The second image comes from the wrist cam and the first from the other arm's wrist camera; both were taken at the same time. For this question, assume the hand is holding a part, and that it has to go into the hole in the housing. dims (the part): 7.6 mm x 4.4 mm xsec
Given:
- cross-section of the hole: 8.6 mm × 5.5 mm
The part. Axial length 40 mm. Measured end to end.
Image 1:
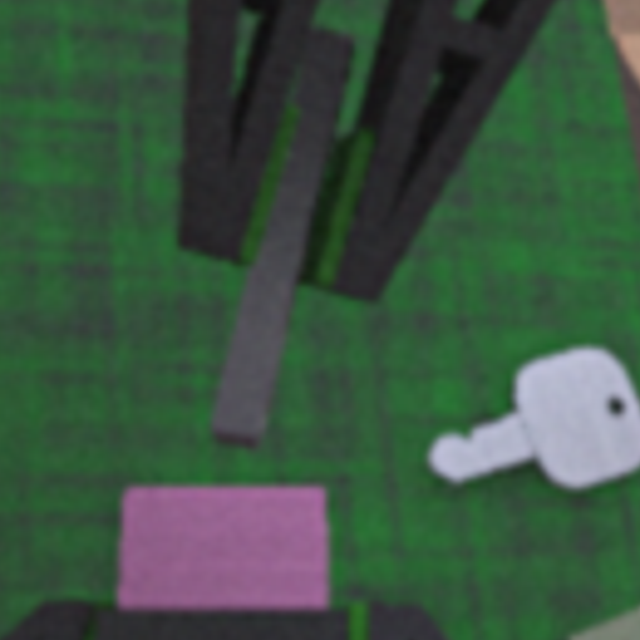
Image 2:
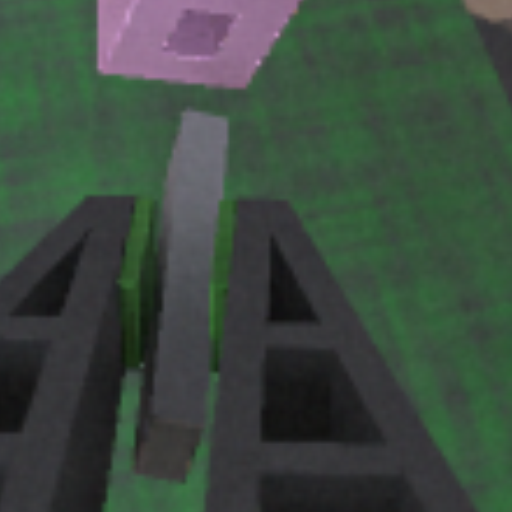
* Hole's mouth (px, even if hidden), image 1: (230, 539)
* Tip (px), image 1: (234, 441)
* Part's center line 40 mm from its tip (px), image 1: (331, 48)
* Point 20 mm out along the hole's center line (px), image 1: (235, 349)
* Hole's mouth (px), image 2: (199, 36)
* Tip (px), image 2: (198, 141)
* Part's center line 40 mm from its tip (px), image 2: (167, 448)
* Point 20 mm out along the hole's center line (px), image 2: (209, 213)
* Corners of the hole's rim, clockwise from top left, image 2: (186, 10), (238, 17), (212, 60), (162, 54)
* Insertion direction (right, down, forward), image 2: [-0.11, -0.85, 0.51]
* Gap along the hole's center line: 0.0112 m
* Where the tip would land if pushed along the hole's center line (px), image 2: (193, 46)
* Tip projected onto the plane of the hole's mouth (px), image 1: (232, 549)

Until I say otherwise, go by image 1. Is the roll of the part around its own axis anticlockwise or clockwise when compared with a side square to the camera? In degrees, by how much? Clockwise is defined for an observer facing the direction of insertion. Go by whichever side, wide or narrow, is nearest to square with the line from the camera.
Unclear from this view: probably between 16.0° clockwise and 12.0° anticlockwise. I'd look again from closer, or from another side.

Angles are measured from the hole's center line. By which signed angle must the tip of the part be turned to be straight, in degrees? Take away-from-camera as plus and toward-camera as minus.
-22.9°

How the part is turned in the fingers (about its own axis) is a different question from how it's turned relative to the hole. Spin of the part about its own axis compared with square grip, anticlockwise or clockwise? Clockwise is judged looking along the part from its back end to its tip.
Clockwise

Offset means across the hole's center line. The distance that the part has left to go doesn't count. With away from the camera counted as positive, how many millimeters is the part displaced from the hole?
2.0 mm

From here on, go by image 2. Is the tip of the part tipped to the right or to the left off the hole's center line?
Right

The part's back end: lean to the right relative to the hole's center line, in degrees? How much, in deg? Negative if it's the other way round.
-5.7
